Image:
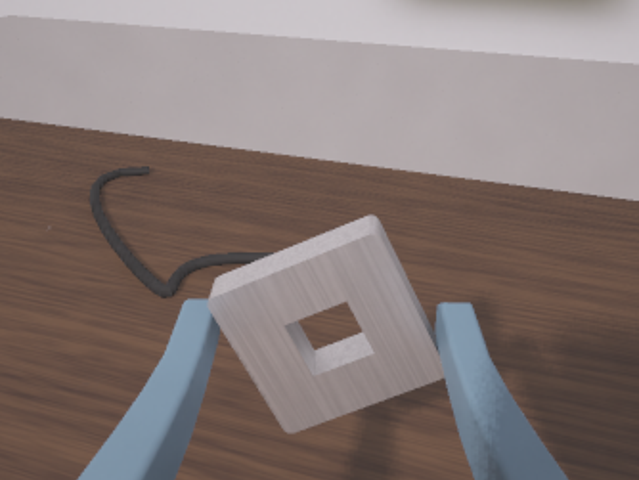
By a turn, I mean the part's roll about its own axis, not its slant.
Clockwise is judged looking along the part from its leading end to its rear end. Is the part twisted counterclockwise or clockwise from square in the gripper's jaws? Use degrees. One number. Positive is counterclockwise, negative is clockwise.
-25.6

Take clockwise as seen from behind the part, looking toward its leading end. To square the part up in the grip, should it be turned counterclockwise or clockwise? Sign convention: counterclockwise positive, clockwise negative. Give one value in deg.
-25.6

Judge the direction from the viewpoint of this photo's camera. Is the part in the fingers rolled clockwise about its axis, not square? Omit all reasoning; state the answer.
No

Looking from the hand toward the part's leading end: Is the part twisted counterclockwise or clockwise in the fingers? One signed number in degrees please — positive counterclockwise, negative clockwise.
+25.6
